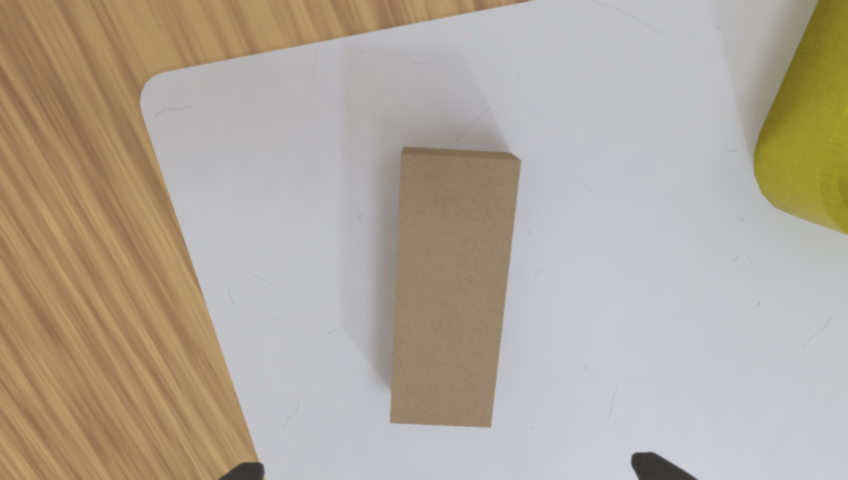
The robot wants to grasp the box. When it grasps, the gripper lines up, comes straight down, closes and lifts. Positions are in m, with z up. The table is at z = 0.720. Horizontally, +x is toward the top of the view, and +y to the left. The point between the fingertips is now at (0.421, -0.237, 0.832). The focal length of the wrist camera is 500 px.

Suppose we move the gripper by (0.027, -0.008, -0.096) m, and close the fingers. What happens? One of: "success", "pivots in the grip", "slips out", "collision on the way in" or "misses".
success

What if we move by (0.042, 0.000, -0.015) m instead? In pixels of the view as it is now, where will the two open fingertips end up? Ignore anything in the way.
(265, 285) and (628, 275)

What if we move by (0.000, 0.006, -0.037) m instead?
(280, 382) and (564, 375)

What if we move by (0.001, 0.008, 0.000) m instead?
(233, 467) and (600, 457)

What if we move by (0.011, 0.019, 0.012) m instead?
(152, 466) and (568, 455)
